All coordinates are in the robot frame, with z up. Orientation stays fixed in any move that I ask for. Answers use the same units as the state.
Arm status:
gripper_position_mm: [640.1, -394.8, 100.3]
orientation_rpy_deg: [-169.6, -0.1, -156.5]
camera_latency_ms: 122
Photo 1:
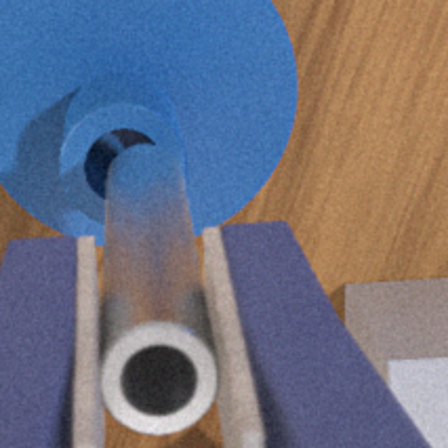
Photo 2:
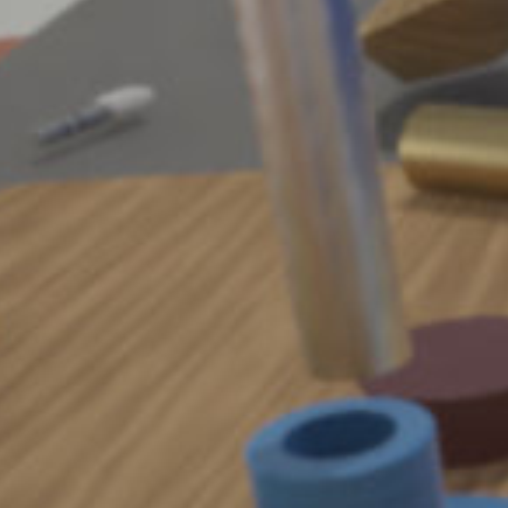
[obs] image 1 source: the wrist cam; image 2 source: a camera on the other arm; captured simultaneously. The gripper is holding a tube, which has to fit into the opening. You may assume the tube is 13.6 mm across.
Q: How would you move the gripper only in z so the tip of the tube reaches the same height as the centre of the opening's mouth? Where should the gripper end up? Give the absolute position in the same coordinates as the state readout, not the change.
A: [640.1, -394.8, 90.7]
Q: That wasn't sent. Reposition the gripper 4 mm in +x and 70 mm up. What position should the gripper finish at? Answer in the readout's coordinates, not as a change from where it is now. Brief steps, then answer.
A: Now at [640.1, -394.8, 100.3]
Move by [4.0, 0.0, 70.0]
x: 640.1 + 4.0 = 644.1
y: -394.8 + 0.0 = -394.8
z: 100.3 + 70.0 = 170.3
Answer: [644.1, -394.8, 170.3]
